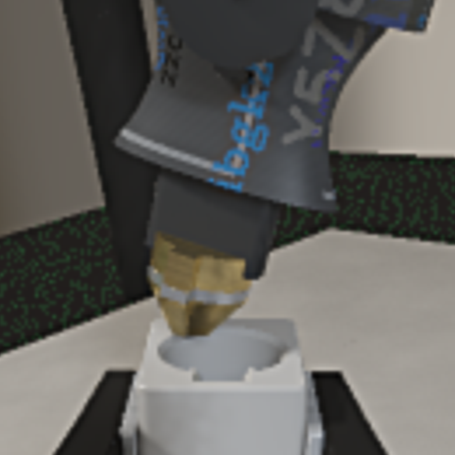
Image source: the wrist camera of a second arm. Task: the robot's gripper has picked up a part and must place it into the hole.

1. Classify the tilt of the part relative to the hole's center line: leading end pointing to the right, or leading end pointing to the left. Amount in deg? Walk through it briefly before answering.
Leading end at [189, 326]
30 mm back along its center line: [228, 151]
If it were straight, that would be at [186, 145]
The difference has a component of 42.4 px to the right
At about 6.39 px/mm, that's 42.4 / 6.39 = 6.6 mm
Its rear end leans asin(6.6 / 30) = 13° that way, so its leading end points to the left
=> 13° left
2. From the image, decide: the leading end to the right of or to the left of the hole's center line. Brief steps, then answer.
Leading end at [189, 326], hole at [223, 349]
Gap along the axis ≈ 1.1 mm
Pushed straight in, it lands at [189, 332]
Its miss has a component of 33.4 px to the left
Scale that way ≈ 5.95 px/mm
Offset = 33.4 / 5.95 = 5.6 mm
=> Left
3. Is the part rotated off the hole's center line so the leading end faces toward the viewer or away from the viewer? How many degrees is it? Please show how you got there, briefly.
If it were straight, the part would be seen about 70° from end-on
It's seen about 68° from end-on
Its rear end leans 70 - 68 = 2° toward the viewer, so its leading end points away from the viewer
=> 2° away
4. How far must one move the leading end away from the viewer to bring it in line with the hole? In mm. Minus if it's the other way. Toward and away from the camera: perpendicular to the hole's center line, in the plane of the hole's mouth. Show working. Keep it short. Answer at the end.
Leading end at [189, 326], hole at [223, 349]
Gap along the axis ≈ 1.1 mm
Pushed straight in, it lands at [189, 332]
Its miss has a component of 17.2 px away from the viewer
Scale that way ≈ 2.11 px/mm
Offset = 17.2 / 2.11 = 8.2 mm
=> -8.2
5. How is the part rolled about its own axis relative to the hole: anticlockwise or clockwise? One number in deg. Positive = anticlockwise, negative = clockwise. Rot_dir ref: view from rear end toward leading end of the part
-20
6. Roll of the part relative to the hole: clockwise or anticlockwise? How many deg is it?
20° clockwise
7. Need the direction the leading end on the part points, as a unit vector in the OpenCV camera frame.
[-0.23, 0.86, 0.45]
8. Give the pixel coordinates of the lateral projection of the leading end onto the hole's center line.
[223, 343]
